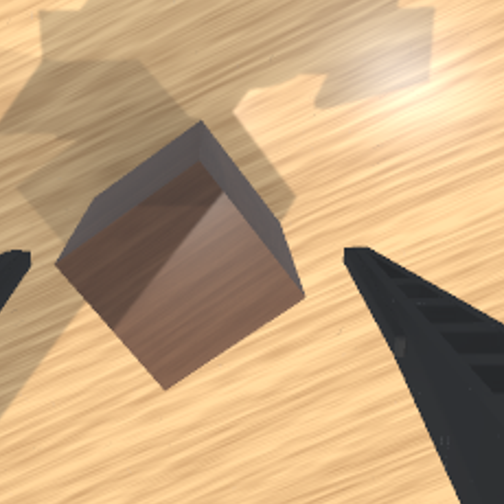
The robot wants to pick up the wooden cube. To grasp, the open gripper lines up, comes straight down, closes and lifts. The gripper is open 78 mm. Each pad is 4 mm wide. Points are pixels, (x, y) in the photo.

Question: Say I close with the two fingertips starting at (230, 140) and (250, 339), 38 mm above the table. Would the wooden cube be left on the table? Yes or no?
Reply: Yes
